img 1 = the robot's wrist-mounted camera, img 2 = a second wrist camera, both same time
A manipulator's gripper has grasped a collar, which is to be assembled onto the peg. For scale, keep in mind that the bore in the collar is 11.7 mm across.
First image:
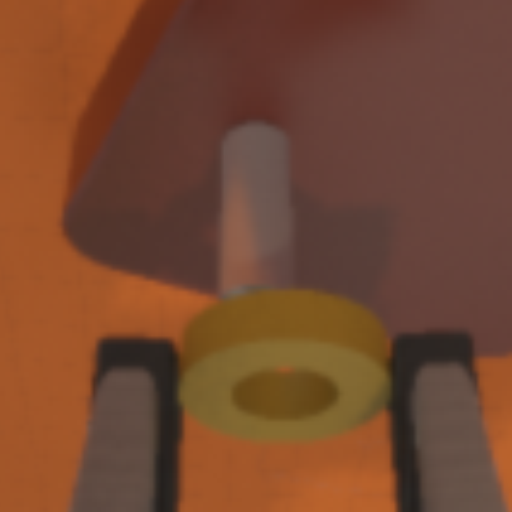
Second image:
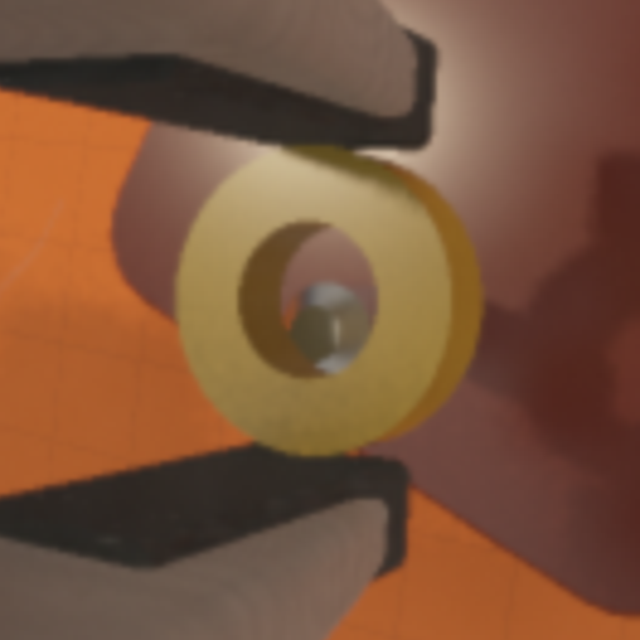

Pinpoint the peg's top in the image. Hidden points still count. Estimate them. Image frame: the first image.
x=256, y=318

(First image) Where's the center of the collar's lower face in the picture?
x=284, y=344

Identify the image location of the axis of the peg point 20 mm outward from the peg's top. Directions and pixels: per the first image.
x=256, y=477

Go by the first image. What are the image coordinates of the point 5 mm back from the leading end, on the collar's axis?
x=284, y=381

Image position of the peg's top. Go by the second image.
x=314, y=334

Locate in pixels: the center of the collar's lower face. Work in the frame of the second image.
x=346, y=299

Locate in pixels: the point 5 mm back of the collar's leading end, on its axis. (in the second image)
x=316, y=300

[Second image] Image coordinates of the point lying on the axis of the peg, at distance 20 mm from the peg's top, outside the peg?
x=175, y=343

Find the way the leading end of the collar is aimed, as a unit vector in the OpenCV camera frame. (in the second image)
[0.35, -0.02, 0.94]

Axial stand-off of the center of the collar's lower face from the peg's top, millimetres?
1.4 mm

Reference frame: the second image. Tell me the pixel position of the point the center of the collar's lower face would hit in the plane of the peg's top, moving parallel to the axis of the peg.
x=353, y=299

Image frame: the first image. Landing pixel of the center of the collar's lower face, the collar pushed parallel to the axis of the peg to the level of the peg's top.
x=283, y=334

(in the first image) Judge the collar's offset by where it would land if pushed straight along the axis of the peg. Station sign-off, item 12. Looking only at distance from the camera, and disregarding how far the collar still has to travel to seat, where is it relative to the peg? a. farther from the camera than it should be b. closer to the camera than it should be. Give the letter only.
a

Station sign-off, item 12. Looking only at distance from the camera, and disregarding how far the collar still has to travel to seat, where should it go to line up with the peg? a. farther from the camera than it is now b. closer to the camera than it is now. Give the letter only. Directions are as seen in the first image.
b

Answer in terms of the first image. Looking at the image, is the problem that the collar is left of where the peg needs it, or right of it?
It's right of it.

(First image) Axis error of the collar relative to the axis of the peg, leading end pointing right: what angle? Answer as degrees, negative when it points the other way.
0

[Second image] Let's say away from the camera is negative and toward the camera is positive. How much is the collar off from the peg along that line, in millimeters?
+3.6 mm

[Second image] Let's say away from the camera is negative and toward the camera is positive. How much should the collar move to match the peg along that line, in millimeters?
-3.6 mm
